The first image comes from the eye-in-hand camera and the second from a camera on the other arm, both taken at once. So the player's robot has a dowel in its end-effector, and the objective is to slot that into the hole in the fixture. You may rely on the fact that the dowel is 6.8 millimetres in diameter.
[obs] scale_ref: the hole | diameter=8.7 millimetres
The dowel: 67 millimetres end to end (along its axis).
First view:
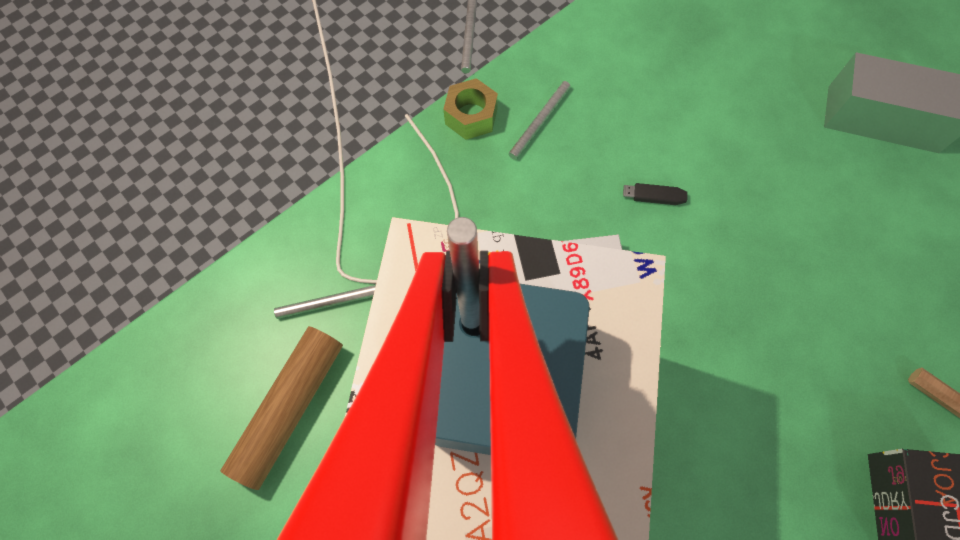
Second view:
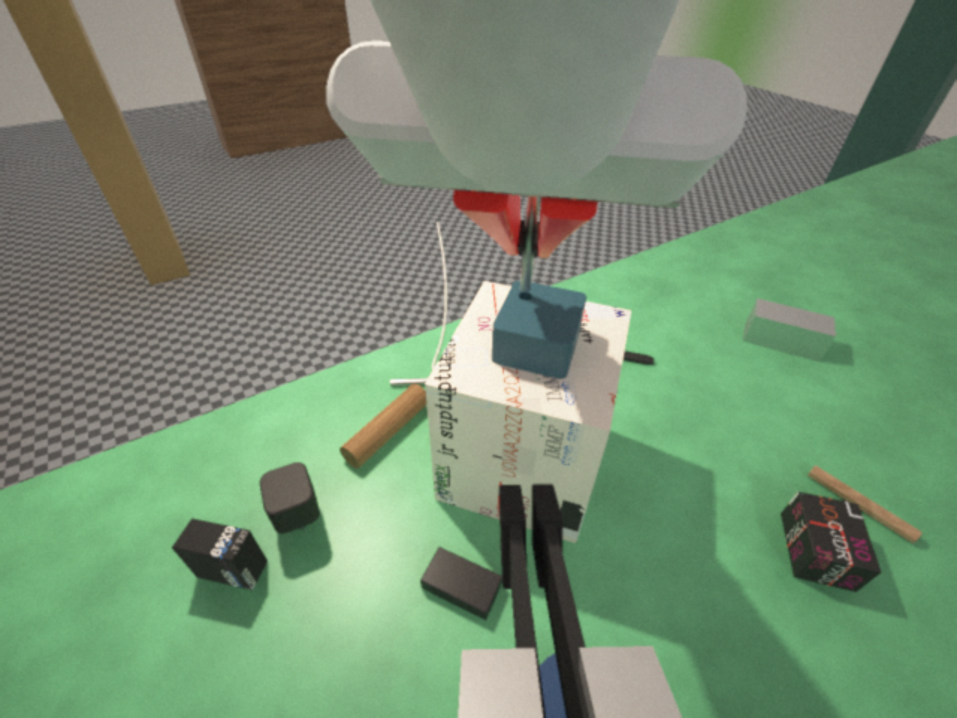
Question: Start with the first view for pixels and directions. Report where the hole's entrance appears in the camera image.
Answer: (474, 322)

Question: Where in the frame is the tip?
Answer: (471, 318)

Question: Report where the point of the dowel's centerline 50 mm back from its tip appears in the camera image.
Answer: (465, 259)

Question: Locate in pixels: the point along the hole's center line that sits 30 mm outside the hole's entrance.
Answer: (472, 292)

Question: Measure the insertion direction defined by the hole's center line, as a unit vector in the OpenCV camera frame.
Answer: [0.01, 0.36, 0.93]

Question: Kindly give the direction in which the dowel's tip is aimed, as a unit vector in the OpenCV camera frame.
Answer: [0.02, 0.36, 0.93]

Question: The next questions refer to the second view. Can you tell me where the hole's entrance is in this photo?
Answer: (526, 295)

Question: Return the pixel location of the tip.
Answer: (525, 289)

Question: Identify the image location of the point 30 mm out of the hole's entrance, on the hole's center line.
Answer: (530, 253)

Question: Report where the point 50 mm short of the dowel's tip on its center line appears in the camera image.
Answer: (531, 214)

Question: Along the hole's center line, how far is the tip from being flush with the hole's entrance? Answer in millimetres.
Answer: 4.8 mm

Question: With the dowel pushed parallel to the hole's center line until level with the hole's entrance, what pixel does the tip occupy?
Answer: (524, 295)

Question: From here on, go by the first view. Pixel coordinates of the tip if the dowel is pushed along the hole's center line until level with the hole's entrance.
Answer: (471, 322)

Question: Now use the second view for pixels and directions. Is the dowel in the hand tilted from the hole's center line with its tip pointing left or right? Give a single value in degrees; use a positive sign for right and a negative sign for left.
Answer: 0

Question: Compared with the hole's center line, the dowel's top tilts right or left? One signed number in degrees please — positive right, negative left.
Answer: 0
